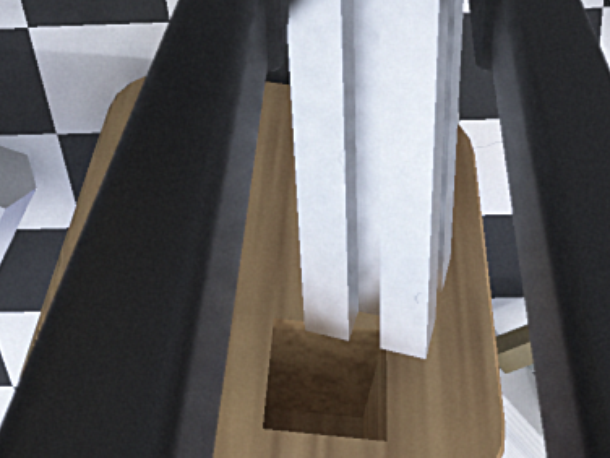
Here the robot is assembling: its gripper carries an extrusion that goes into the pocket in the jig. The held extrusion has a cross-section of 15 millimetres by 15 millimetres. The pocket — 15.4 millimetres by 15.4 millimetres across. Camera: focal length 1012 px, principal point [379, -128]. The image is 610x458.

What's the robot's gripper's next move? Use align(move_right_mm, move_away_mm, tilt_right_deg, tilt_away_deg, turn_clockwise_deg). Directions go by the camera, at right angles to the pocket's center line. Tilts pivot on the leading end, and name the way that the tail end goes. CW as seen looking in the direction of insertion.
align(-3.9, -4.1, 9, 2, -15)

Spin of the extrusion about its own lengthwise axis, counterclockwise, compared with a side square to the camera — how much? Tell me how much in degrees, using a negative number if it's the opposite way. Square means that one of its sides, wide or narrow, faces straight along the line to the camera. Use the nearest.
-15

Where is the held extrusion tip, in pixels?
[380, 292]

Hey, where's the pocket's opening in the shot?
[327, 376]

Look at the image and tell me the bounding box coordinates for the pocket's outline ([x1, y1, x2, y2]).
[262, 318, 387, 441]

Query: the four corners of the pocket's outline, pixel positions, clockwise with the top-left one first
[273, 318], [386, 330], [387, 441], [262, 428]

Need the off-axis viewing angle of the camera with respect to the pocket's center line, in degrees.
35°

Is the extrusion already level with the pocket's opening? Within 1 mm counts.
no

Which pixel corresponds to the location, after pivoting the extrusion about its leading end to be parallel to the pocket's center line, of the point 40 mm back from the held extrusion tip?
[443, 46]

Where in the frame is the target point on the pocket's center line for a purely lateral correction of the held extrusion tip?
[343, 311]

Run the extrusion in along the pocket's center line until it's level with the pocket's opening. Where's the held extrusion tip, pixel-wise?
[363, 357]
